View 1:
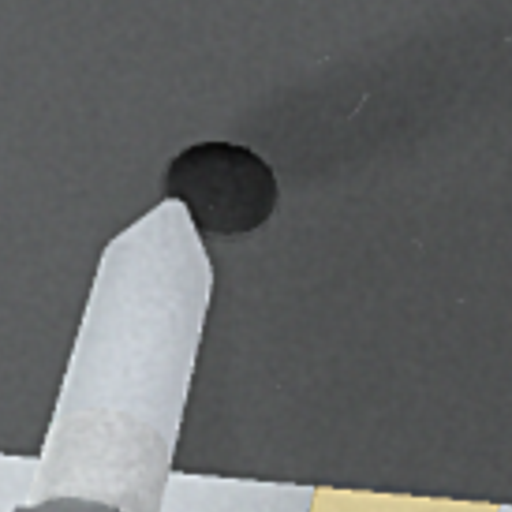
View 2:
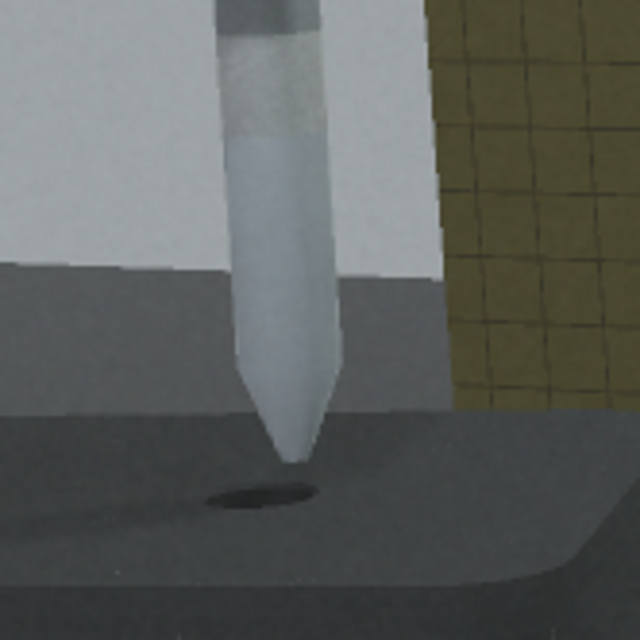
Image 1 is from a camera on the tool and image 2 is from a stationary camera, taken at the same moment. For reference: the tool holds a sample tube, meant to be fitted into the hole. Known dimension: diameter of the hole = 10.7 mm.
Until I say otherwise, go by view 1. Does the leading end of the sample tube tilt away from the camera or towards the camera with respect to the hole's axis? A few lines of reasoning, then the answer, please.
Leading end at (173, 209)
30 mm back along its center line: (112, 438)
If it were straight, that would be at (111, 427)
The difference has a component of 11.2 px away from the camera
At about 8.85 px/mm, that's 11.2 / 8.85 = 1.3 mm
Its rear end leans asin(1.3 / 30) = 2° that way, so its leading end points towards the camera
Answer: Towards
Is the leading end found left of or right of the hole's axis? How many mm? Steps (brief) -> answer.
Leading end at (173, 209), hole at (220, 192)
Gap along the axis ≈ 3.4 mm
Pushed straight in, it lands at (179, 189)
Its miss has a component of 40.5 px left
Scale that way ≈ 10.58 px/mm
Offset = 40.5 / 10.58 = 3.8 mm
Answer: Left, 3.8 mm
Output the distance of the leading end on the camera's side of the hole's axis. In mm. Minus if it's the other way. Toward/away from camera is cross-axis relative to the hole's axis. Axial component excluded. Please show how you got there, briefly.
View 1: leading end at (173, 209), hole at (220, 192)
View 2: leading end at (295, 459), hole at (258, 494)
Let g be the gap along the axis, d the offset away from view 1's camera, and s the offset to the right in view 1
s ≈ -3.8 mm
In view 1 it looks 2.7 mm out along the axis: 0.59 g + 0.81 d + 0.02 s = 2.7
In view 2 it looks 3.1 mm out along the axis: 0.98 g + 0.19 d + 0.1 s = 3.1
Solving: g = 3.4 mm, d = 1.0 mm
Answer: -1.0
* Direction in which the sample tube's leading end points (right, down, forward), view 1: [0.14, -0.67, 0.73]
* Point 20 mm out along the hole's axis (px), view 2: (242, 288)
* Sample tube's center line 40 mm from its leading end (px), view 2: (269, 43)
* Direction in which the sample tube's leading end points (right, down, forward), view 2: [0.06, 1.00, 0.00]
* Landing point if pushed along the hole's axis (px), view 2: (298, 494)
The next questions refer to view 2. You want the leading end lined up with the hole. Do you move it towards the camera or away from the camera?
Away
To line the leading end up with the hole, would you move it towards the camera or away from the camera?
Away
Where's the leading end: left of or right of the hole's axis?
Right
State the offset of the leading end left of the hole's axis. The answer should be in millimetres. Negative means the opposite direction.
-3.8
